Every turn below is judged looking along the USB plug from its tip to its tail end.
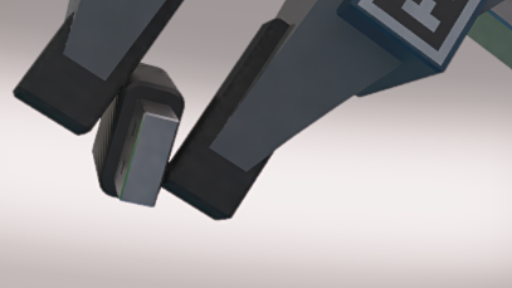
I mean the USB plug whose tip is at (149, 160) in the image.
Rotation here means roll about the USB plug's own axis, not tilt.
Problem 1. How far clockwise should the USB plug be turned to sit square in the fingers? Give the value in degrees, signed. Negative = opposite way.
19.7
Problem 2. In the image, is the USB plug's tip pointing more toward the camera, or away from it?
toward
